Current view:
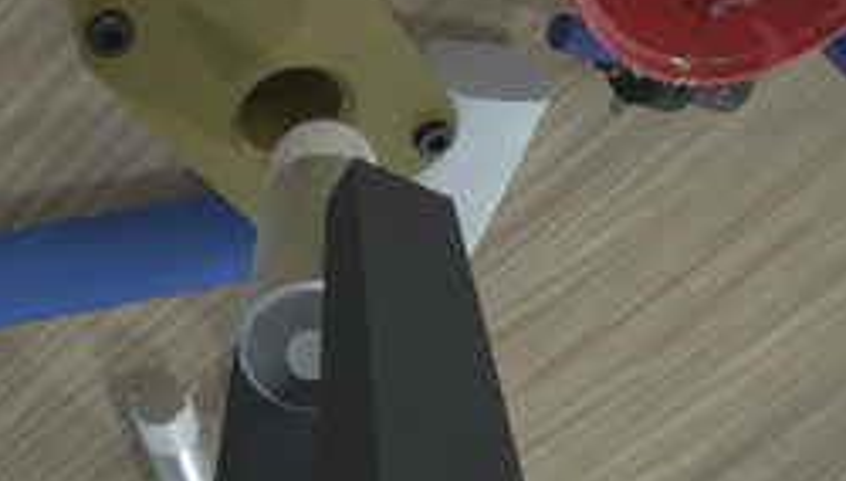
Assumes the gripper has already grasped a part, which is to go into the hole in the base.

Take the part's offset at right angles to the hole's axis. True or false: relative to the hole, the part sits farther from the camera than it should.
True
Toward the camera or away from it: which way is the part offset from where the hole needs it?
Away
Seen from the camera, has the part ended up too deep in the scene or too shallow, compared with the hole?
Too deep
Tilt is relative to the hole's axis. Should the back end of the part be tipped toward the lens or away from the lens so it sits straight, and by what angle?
Away from the lens, 28°
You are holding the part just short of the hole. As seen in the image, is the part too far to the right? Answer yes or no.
Yes
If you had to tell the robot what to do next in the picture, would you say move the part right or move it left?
I'd say move it left.
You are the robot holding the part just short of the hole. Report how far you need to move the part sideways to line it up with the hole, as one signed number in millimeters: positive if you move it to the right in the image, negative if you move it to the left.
-0.7 mm
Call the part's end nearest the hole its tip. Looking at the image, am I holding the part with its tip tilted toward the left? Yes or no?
No
